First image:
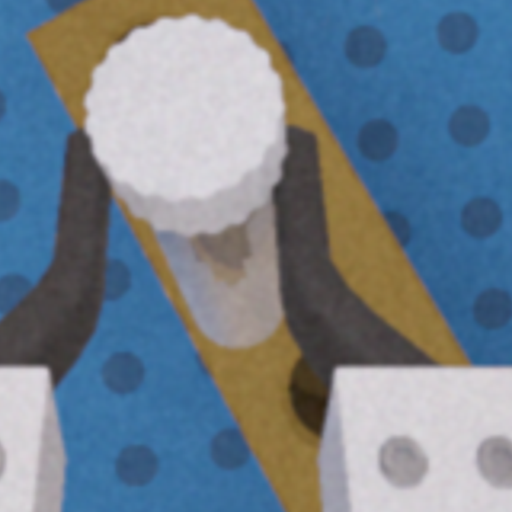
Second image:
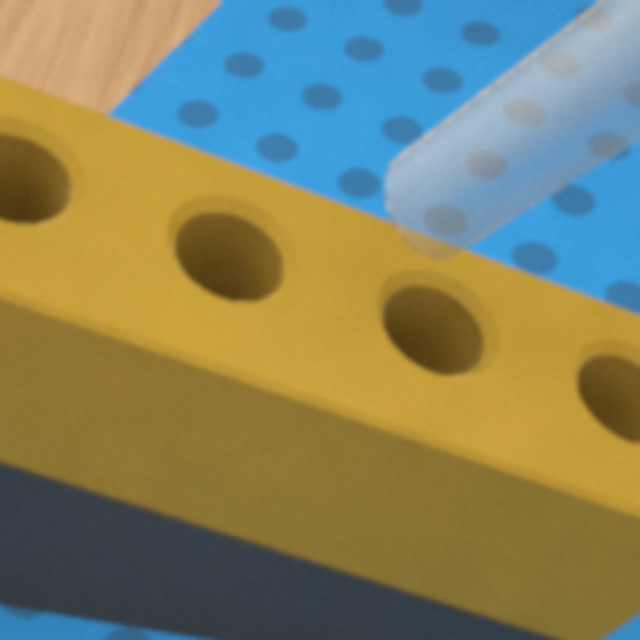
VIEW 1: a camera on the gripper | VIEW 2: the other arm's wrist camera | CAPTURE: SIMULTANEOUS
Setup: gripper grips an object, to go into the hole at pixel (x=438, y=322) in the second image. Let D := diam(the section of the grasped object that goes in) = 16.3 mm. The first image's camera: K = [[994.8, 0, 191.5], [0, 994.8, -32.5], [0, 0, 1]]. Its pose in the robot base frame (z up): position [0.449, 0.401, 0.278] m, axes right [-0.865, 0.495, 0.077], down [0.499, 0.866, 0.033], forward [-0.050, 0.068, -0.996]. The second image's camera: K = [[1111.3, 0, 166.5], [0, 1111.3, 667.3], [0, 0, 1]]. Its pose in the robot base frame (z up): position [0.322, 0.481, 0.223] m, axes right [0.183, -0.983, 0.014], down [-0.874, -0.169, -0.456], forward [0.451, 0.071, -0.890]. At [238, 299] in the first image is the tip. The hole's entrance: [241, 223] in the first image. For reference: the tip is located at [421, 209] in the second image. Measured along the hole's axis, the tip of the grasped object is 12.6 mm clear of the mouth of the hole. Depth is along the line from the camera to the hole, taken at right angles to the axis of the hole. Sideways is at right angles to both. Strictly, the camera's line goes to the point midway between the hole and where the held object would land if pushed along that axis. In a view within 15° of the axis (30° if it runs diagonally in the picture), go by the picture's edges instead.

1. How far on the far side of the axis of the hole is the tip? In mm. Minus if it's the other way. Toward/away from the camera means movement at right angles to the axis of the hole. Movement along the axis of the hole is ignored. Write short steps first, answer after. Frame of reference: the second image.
Tip at [421, 209], hole at [438, 322]
Gap along the axis ≈ 12.6 mm
Pushed straight in, it lands at [384, 270]
Its miss has a component of 13.0 px farther from the camera
Scale that way ≈ 4.37 px/mm
Offset = 13.0 / 4.37 = 3.0 mm
So: +3.0

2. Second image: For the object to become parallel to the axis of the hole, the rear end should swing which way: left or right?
Left

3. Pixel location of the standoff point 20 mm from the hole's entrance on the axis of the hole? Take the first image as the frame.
[241, 231]

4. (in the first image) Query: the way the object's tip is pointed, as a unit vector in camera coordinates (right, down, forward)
[0.11, 0.52, 0.85]

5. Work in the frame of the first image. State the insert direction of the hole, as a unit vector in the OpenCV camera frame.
[0.05, 0.19, 0.98]

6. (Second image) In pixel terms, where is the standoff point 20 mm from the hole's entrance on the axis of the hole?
[506, 227]

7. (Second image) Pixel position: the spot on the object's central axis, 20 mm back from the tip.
[530, 133]

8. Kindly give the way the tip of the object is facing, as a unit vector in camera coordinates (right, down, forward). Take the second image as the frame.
[-0.54, 0.17, 0.82]

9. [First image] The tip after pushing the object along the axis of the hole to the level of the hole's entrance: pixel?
[238, 290]
